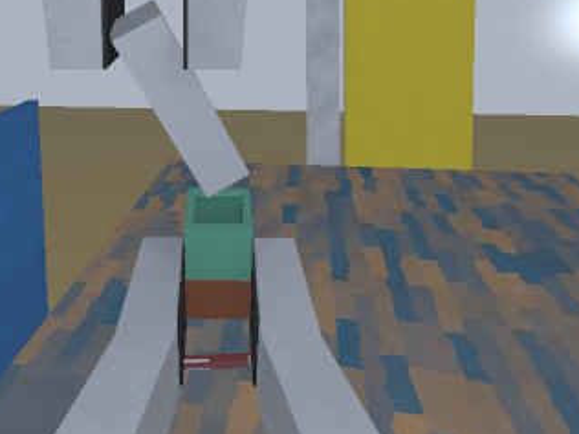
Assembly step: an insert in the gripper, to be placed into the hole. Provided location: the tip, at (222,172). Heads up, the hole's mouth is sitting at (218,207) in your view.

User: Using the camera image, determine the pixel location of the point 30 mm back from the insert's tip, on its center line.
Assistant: (154,55)

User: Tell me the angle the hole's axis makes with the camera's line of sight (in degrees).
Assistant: 53.9 deg

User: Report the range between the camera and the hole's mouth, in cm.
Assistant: 12.6 cm

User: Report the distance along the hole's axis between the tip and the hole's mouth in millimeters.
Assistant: 10 mm

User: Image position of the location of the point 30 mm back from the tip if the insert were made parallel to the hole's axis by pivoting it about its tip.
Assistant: (223,33)

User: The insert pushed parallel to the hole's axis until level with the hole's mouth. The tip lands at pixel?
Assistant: (222,213)

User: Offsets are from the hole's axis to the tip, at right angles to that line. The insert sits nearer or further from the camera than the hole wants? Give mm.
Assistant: Nearer, 2 mm.

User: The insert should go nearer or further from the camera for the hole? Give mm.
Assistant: Further, 2 mm.

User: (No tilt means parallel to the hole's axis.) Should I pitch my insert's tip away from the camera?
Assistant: No.

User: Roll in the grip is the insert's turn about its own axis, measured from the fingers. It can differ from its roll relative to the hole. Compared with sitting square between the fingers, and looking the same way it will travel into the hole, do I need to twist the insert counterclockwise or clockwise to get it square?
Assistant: clockwise

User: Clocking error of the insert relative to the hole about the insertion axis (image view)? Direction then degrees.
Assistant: CCW 13.9 deg

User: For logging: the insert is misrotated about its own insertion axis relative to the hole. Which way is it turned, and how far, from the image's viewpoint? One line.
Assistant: counterclockwise 13.9 degrees

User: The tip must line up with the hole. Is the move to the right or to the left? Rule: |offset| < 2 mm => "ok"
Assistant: ok

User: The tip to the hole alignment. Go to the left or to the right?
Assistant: left
